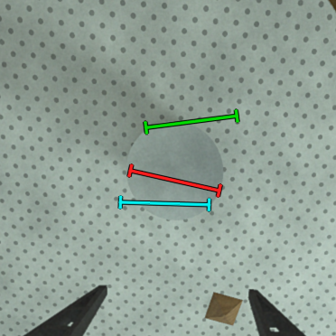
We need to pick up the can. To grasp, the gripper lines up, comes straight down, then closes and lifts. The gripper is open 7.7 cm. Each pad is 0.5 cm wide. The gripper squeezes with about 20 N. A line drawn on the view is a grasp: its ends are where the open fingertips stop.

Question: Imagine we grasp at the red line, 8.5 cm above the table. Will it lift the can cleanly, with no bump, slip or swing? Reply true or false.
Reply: true
